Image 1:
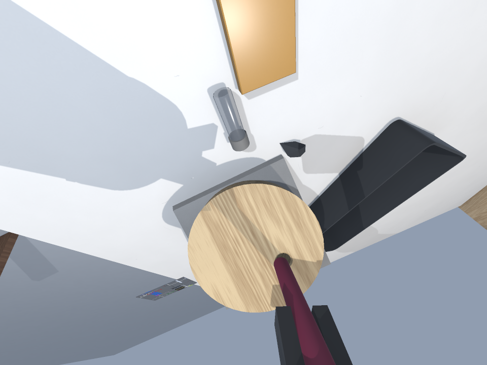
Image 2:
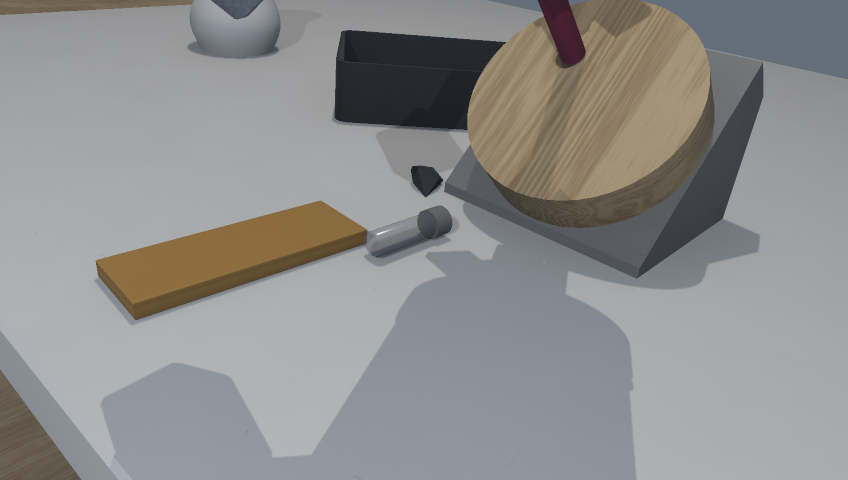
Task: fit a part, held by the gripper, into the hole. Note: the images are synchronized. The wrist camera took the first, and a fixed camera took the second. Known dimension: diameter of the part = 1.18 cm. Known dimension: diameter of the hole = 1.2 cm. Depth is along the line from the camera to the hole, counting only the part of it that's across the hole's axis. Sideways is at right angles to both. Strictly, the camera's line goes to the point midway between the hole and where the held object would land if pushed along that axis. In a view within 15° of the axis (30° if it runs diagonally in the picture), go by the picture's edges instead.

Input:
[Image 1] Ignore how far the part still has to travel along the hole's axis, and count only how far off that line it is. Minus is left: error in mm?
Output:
-3.1 mm

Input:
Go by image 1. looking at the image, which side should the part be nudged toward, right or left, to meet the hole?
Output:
right

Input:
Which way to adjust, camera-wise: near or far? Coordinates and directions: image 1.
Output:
Near.

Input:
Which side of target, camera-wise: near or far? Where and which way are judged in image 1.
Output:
Far.
